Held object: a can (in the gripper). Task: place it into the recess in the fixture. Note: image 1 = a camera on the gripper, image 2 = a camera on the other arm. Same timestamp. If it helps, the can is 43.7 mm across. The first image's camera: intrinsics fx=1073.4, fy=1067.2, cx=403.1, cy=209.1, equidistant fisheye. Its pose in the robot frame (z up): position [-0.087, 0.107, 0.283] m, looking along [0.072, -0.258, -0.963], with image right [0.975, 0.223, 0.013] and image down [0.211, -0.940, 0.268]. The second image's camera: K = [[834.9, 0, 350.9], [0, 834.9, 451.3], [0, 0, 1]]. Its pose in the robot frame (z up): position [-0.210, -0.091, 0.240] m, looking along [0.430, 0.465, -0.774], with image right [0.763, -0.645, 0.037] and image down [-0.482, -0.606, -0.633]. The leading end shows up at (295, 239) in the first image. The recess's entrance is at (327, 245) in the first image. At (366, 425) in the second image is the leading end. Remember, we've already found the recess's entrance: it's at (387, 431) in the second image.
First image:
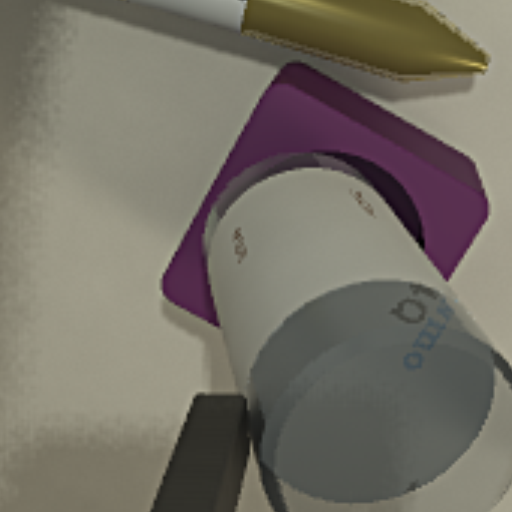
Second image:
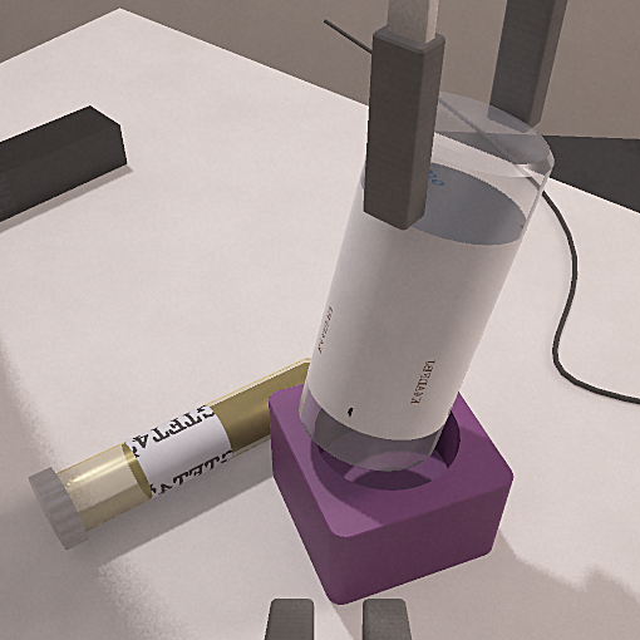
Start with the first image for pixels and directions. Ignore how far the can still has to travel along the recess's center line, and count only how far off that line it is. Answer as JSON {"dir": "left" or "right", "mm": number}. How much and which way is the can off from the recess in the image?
{"dir": "left", "mm": 7}
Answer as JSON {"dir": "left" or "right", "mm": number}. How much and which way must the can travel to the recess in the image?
{"dir": "right", "mm": 7}
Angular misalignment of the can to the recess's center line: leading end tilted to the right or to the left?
Left
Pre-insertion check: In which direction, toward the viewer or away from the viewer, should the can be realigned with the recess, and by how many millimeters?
Away from the viewer, 2 mm
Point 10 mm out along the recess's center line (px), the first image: (324, 258)
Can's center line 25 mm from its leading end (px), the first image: (316, 281)
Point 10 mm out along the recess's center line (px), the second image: (389, 410)
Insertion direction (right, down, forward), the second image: [-0.04, 0.63, 0.77]
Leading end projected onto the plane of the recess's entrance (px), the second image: (365, 439)
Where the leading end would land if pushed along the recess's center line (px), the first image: (298, 231)
